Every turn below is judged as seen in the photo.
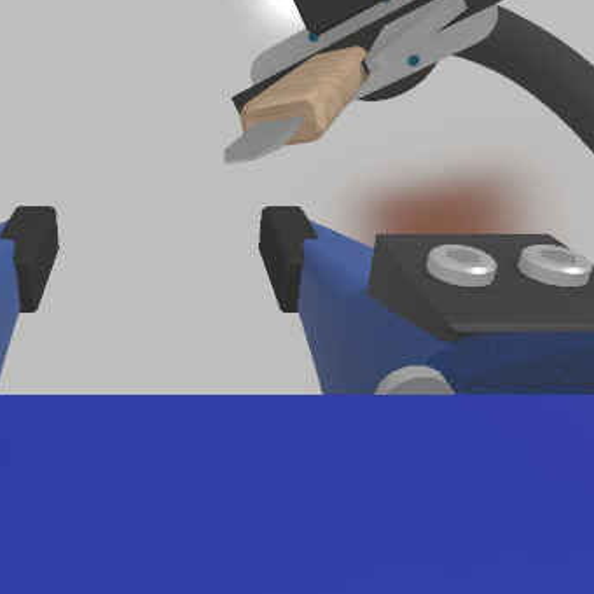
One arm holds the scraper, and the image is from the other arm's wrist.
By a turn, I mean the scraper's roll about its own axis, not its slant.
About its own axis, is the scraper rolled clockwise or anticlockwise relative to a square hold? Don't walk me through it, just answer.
clockwise
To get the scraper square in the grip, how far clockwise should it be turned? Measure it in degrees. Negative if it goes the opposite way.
-16
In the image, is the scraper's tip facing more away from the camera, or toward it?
toward
